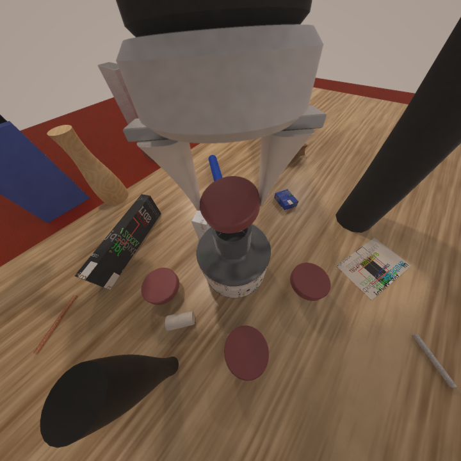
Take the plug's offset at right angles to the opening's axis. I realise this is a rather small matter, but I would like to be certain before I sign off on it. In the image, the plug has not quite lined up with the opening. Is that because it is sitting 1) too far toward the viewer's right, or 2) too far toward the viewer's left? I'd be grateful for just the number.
1
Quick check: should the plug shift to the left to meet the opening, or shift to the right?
It should shift to the left.
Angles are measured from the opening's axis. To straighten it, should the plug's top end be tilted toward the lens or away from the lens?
Away from the lens, 9 degrees.
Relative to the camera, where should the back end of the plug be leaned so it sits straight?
Away from the camera
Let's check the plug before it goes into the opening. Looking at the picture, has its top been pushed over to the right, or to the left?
Left
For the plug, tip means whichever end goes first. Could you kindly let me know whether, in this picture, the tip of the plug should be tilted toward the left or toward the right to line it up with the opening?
The tip should be tilted toward the left.
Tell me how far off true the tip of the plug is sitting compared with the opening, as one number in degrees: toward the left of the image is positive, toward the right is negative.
-8°
